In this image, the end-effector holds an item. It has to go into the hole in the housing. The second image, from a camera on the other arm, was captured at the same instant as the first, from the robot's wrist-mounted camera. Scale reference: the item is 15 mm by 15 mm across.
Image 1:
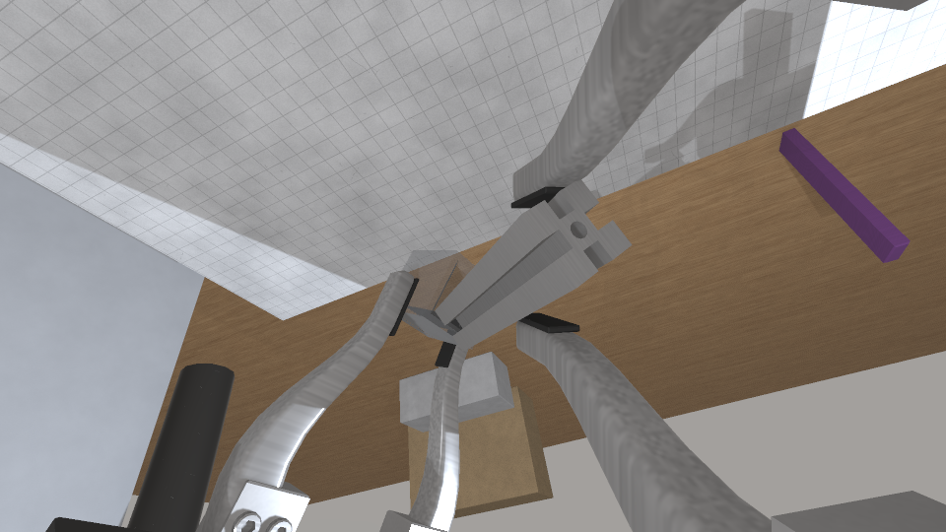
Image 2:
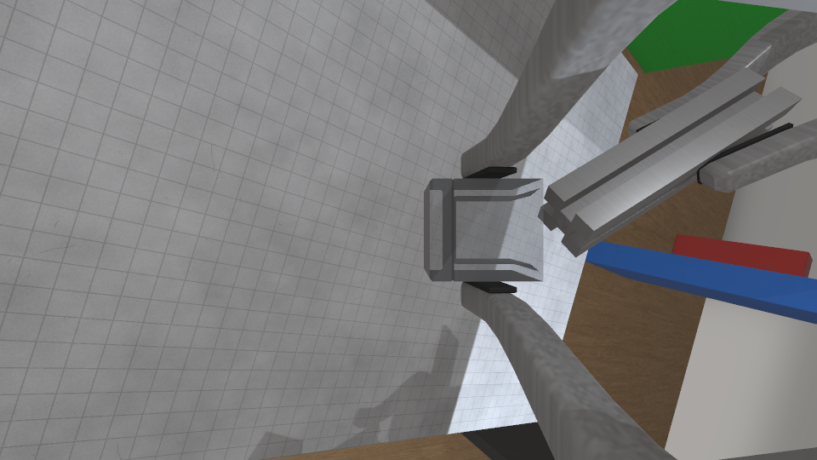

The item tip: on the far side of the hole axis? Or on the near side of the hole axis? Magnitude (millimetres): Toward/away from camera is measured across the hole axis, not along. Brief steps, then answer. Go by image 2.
Image 2: tip at (562, 223), hole at (525, 230)
Image 1: tip at (467, 317), hole at (464, 300)
Let g be the gap along the axis, d the offset away from image 2's camera, and s the offset downward in image 2
s ≈ -1.8 mm
In image 2 it looks 8.8 mm out along the axis: 0.95 g - 0.33 d = 8.8
In image 1 it looks 5.1 mm across the axis (down is positive): -0.93 d + 0.38 s = 5.1
Solving: g = 7.1 mm, d = -6.2 mm
So: near side, 6.2 mm
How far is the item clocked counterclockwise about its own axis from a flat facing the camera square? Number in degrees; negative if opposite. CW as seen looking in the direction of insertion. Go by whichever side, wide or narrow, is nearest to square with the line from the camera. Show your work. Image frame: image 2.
Across its tip, its midline runs from (542, 202) to (584, 245)
Square to the camera, that would run from (544, 198) to (580, 248)
So it's rolled about 16° clockwise
So: -16
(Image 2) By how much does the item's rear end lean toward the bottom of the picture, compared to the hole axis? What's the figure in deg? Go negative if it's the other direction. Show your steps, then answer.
Tip at (562, 223)
50 mm back along its center line: (710, 131)
If it were straight, that would be at (757, 223)
The difference has a component of 95.1 px toward the top of the picture
At about 3.82 px/mm, that's 95.1 / 3.82 = 24.9 mm
Its rear end leans asin(24.9 / 50) = 30° that way, so its tip points toward the bottom of the picture
So: -30
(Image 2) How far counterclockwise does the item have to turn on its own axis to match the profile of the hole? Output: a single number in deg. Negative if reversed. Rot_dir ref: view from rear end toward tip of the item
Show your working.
Across its tip, its midline runs from (542, 202) to (584, 245)
Matched to the hole, that would run from (548, 197) to (576, 248)
So it's rolled about 31° clockwise
So: +31
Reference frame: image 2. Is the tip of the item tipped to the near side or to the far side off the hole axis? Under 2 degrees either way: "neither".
near side
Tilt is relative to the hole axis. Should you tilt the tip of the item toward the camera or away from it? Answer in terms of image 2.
away
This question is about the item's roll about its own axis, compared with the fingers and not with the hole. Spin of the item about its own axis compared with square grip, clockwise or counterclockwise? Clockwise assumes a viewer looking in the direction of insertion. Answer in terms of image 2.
counterclockwise
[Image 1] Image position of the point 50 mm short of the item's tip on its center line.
(538, 262)
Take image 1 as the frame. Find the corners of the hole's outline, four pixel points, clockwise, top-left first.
(459, 266), (490, 291), (470, 334), (436, 311)
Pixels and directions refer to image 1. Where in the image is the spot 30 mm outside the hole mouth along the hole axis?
(534, 311)
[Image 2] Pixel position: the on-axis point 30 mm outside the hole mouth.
(635, 230)
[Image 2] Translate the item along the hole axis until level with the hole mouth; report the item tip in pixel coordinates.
(534, 223)
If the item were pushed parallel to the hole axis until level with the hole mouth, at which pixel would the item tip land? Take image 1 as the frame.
(453, 315)
